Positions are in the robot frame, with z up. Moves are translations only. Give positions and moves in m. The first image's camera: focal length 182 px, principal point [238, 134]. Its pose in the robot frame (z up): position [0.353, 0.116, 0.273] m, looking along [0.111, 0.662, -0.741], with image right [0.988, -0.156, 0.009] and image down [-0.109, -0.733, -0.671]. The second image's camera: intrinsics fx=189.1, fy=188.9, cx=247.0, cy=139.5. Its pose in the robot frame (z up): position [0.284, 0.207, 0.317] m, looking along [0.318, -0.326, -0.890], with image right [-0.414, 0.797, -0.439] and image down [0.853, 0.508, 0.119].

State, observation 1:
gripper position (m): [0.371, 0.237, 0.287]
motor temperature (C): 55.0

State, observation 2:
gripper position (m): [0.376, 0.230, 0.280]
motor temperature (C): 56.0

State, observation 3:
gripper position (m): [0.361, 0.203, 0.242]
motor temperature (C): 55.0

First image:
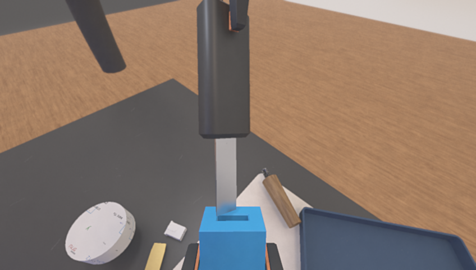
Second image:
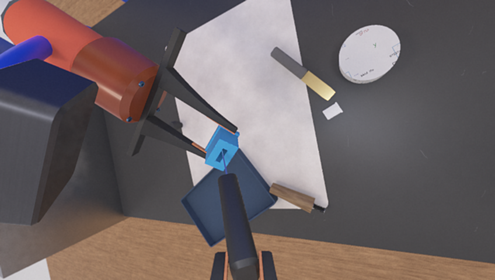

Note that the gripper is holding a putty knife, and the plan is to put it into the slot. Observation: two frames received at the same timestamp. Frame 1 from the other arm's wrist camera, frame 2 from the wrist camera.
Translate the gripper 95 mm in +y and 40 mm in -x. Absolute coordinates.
[0.321, 0.298, 0.242]
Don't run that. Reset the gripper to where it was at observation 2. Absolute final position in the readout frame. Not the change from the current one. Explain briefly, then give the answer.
Now at [0.361, 0.203, 0.242]
Move by [0.015, 0.027, 0.038]
x: 0.361 + 0.015 = 0.376
y: 0.203 + 0.027 = 0.230
z: 0.242 + 0.038 = 0.280
=> [0.376, 0.230, 0.280]
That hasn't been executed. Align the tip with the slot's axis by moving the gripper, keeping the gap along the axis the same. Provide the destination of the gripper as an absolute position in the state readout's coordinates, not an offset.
[0.364, 0.203, 0.242]
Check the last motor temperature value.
55.0 C
